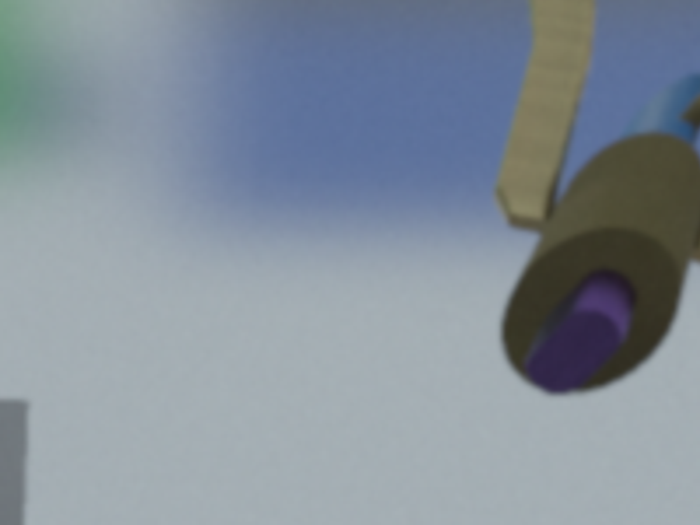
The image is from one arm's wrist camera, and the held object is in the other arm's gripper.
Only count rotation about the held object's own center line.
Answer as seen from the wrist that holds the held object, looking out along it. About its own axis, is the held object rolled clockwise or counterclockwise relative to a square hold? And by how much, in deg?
counterclockwise, 30.0 deg
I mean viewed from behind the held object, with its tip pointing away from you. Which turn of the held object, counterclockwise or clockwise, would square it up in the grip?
clockwise
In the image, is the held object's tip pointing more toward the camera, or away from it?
toward
